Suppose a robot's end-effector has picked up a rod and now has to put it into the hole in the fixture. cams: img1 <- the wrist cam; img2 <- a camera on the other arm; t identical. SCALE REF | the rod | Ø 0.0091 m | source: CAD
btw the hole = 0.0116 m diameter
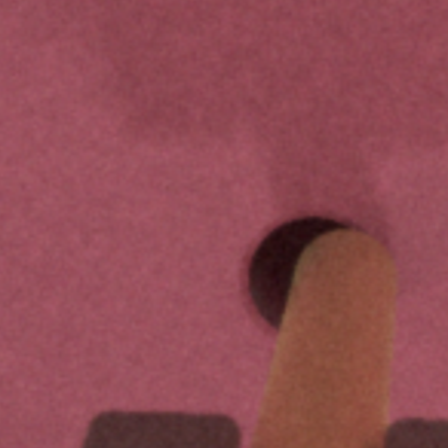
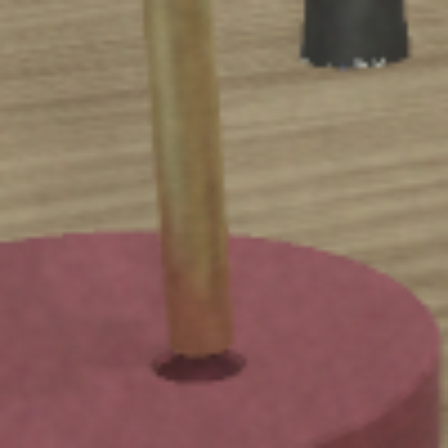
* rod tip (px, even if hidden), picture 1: (346, 278)
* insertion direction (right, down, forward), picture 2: [0.08, 0.93, 0.36]
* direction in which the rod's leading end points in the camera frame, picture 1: [-0.08, -0.24, 0.97]
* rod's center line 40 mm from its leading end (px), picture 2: (181, 61)
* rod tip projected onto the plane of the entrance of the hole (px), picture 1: (346, 274)
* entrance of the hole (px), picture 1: (313, 281)
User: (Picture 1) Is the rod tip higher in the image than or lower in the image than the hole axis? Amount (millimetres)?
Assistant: higher, 1 mm
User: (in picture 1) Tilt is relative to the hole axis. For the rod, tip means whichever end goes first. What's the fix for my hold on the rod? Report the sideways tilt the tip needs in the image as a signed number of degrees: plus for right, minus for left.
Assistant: -2.7°
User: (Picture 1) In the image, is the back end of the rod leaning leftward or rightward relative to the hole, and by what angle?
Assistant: Leftward, 2.7°
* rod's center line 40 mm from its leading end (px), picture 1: (326, 403)
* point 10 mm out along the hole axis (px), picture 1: (312, 308)
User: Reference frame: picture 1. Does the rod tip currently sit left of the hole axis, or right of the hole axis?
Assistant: right
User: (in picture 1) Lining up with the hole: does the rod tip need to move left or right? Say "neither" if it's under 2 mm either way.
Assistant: left
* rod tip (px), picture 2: (201, 345)
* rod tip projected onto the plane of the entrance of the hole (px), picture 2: (202, 356)
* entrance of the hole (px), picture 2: (198, 364)
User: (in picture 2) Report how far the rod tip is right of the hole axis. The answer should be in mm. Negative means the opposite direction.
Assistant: 1
